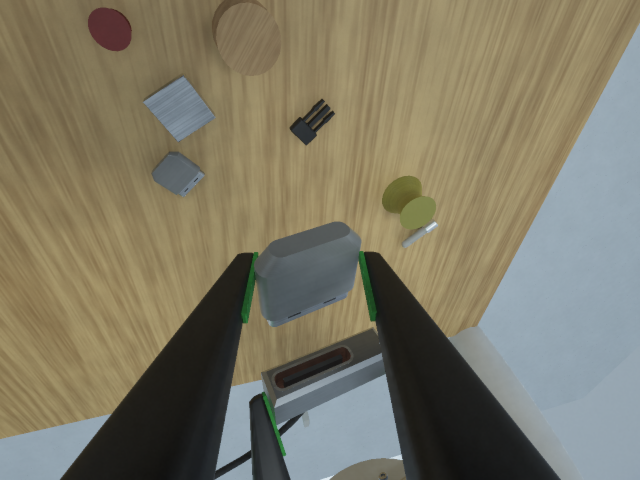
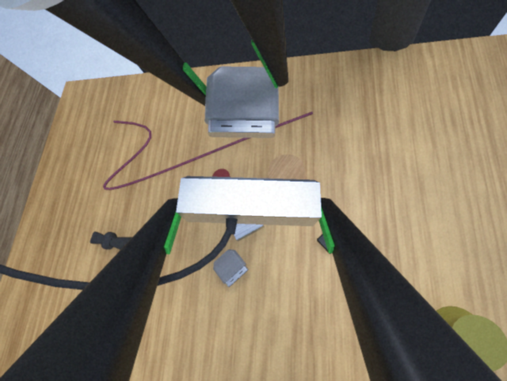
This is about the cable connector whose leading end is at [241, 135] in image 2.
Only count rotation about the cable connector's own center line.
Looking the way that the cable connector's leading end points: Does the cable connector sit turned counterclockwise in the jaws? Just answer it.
Yes
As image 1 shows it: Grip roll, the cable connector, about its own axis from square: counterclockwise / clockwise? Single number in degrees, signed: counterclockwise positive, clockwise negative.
26
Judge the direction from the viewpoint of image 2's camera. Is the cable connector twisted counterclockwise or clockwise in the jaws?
Clockwise
